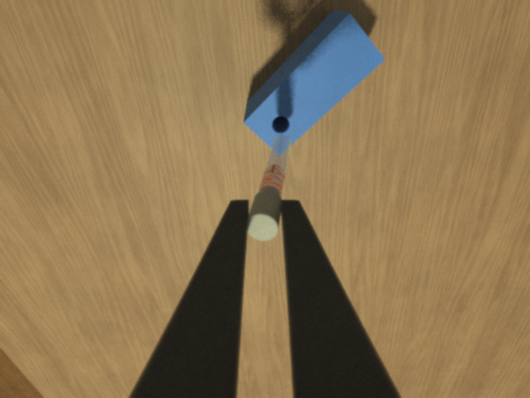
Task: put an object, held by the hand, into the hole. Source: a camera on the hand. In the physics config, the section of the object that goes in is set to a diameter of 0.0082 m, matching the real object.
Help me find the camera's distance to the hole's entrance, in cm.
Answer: 18.0 cm
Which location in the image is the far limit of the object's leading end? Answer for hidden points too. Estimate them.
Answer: x=283, y=148
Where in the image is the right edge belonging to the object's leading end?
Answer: x=289, y=141
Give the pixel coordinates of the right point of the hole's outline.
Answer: x=289, y=123
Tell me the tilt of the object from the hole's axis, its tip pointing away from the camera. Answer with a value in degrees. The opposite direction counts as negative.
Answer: +2
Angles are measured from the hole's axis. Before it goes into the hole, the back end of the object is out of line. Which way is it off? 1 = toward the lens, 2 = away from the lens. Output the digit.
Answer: 1
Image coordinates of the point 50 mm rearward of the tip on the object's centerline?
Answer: x=270, y=192
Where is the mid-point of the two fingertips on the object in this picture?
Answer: x=264, y=204
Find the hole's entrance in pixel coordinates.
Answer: x=280, y=124
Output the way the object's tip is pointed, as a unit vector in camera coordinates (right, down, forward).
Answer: [0.13, -0.51, 0.85]
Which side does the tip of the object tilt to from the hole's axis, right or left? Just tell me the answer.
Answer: right
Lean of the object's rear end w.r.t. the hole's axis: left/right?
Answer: left
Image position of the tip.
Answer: x=282, y=141
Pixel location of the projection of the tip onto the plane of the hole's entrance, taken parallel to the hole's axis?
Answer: x=280, y=126
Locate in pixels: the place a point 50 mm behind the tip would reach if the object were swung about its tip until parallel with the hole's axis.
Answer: x=288, y=195
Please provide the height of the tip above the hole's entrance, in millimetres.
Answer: 21 mm
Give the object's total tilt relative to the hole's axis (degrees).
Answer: 8°
